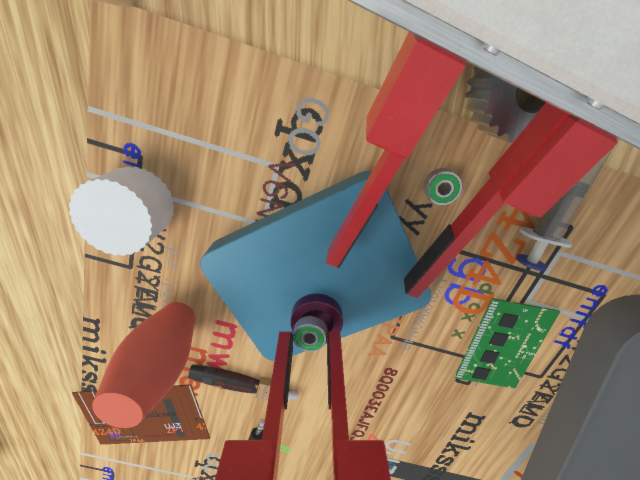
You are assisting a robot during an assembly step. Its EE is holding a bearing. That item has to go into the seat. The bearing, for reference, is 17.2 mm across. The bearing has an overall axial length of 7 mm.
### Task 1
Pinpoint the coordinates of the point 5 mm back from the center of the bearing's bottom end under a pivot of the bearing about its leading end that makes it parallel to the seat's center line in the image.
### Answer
[310, 336]

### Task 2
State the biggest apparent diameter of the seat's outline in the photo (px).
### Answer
34 px

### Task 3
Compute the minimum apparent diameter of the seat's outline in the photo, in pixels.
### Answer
27 px

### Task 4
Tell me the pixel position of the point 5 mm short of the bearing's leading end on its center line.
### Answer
[309, 336]

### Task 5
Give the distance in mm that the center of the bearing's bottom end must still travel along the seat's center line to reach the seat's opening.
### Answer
3.2 mm

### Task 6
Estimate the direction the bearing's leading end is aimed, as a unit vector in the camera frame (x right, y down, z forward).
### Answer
[0.07, -0.41, 0.91]

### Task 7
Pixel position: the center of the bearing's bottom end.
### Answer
[310, 329]

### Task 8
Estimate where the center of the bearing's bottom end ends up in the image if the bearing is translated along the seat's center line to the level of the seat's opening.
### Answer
[311, 325]

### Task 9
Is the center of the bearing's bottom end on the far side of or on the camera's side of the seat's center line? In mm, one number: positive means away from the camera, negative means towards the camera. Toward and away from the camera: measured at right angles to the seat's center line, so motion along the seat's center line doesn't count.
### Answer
1.3

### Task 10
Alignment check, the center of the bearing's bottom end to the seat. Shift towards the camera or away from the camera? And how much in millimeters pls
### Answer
towards, 1.3 mm

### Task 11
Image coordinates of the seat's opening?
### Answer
[316, 324]

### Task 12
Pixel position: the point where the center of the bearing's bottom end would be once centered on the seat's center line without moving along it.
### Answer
[316, 328]

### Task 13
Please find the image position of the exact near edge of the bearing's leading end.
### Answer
[311, 316]
